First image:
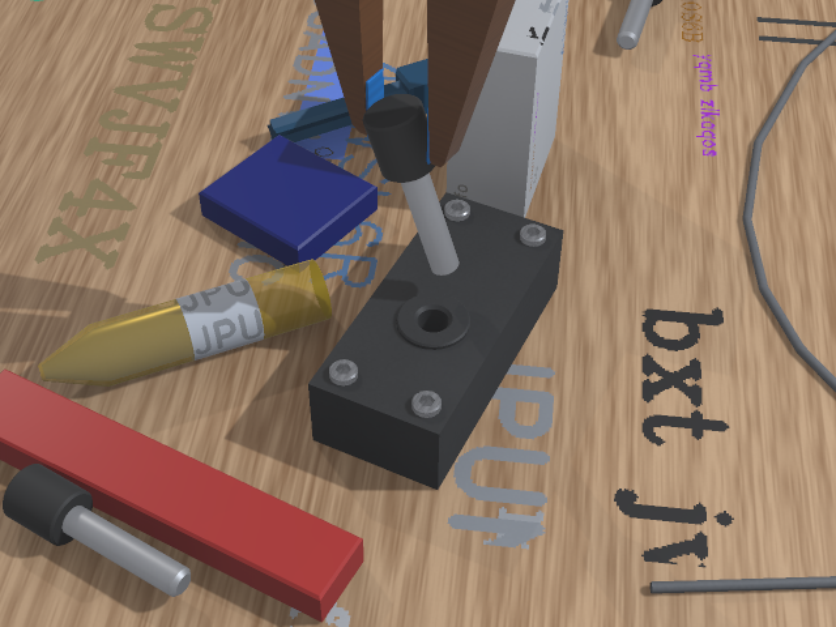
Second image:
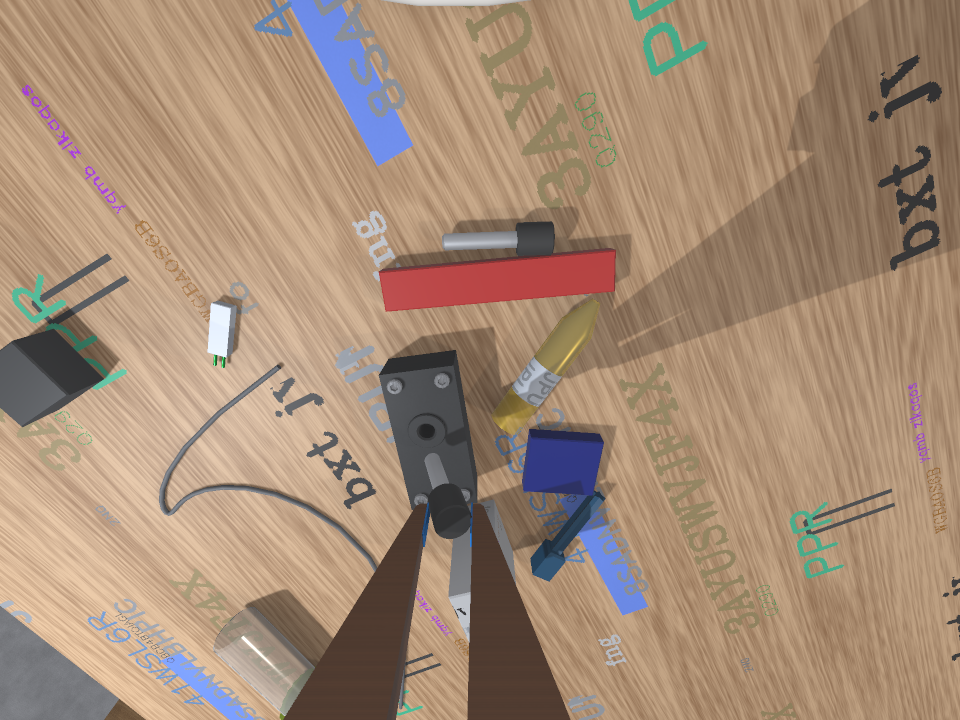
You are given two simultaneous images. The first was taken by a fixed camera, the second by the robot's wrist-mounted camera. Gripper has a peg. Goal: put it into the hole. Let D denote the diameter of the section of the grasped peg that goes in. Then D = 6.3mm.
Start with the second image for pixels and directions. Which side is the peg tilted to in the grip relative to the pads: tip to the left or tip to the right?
left

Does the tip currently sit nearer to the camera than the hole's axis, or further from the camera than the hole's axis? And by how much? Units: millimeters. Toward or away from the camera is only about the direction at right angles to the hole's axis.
8.0 mm further

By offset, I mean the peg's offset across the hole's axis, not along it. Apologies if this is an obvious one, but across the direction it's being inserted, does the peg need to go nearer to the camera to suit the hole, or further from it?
nearer

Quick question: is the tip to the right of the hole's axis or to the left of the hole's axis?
right

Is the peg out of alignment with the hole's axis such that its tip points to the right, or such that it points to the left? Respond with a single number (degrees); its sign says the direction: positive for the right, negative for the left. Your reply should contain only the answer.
-14

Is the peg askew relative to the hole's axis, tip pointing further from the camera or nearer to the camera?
further

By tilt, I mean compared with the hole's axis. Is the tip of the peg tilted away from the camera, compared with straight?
Yes
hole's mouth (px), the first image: (433, 318)
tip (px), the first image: (446, 268)
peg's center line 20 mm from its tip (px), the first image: (421, 197)
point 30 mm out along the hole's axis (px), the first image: (435, 216)
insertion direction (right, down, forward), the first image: [0.00, 0.69, 0.72]
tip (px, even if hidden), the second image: (431, 458)
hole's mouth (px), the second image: (426, 431)
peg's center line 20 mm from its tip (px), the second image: (440, 485)
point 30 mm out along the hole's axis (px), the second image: (416, 476)
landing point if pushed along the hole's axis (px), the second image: (433, 449)
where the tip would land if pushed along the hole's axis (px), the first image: (445, 290)

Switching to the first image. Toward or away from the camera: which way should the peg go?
Toward the camera

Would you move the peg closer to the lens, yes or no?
Yes
